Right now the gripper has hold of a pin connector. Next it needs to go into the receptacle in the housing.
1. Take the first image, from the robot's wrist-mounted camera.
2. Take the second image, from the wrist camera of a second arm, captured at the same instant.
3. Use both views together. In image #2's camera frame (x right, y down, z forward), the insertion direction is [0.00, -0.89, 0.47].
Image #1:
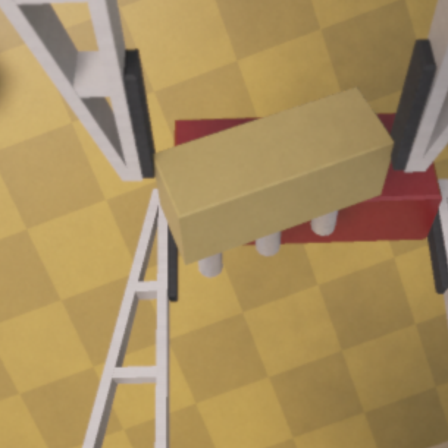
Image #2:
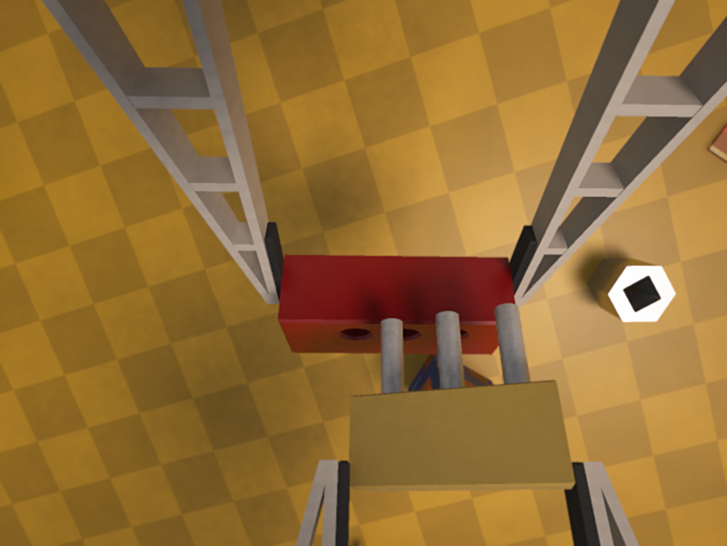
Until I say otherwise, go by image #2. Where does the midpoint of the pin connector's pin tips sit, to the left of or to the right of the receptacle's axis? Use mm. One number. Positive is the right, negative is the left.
9.9
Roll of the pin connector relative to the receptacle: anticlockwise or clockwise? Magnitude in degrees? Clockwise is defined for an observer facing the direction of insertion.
20° anticlockwise
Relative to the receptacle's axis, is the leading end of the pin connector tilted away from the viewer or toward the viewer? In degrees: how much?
0°
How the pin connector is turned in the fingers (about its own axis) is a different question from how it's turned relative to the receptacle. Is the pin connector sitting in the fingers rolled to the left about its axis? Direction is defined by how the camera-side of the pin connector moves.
yes
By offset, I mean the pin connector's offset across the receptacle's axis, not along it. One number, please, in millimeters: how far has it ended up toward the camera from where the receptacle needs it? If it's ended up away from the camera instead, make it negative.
+18.4 mm
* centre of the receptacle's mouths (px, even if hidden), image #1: [295, 170]
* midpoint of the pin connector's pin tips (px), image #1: [267, 245]
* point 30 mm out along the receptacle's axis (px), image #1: [305, 77]
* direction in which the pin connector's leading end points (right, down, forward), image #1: [0.02, 0.58, 0.81]
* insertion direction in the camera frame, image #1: [0.02, 0.58, 0.81]
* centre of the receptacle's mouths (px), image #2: [403, 334]
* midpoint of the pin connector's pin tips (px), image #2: [446, 315]
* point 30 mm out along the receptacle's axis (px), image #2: [407, 465]
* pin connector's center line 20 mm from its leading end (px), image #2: [454, 414]
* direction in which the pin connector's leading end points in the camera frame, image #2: [0.00, -0.89, 0.47]
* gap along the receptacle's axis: 2.9 mm
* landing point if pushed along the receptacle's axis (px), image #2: [445, 302]
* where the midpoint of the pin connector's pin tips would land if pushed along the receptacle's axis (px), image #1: [267, 252]
